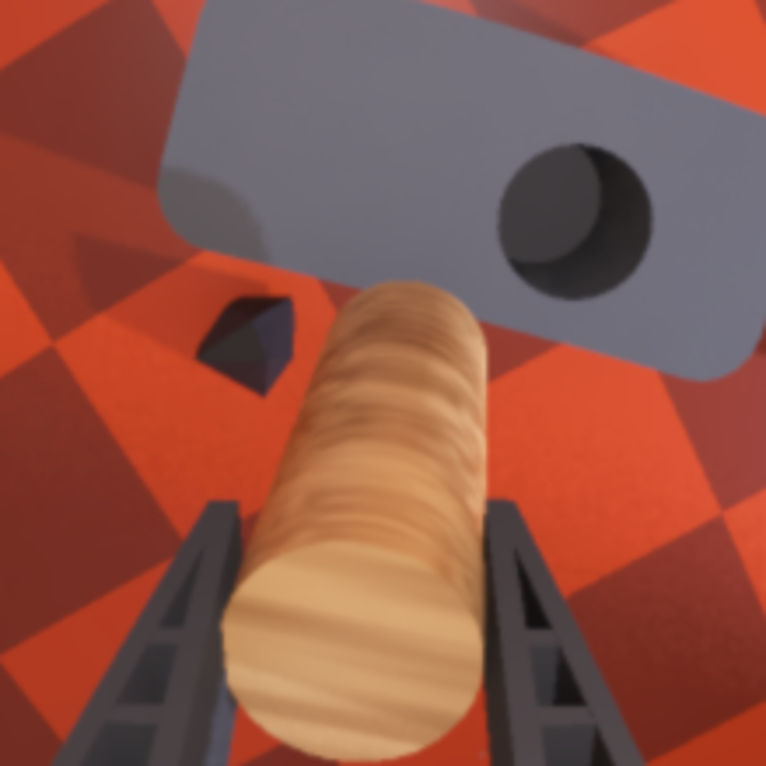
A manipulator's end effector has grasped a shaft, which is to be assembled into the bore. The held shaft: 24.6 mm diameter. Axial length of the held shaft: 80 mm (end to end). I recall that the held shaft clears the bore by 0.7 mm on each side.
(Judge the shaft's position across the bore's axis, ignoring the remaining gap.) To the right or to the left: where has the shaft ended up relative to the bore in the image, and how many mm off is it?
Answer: To the left, 29 mm
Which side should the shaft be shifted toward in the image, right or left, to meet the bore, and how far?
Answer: Right, 29 mm
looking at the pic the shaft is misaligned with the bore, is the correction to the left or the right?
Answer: to the right
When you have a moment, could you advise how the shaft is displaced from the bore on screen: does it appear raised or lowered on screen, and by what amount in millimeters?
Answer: Lowered, 19 mm
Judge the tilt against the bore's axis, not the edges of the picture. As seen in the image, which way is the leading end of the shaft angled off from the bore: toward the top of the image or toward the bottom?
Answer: top
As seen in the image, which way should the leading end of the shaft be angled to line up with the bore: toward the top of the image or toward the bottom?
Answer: bottom
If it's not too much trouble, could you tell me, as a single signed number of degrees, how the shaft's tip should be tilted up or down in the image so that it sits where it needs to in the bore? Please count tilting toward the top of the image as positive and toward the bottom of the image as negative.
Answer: -6°
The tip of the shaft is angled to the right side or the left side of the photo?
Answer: It is angled to the right side.
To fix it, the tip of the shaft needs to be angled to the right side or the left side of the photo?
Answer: It needs to be angled to the left side.
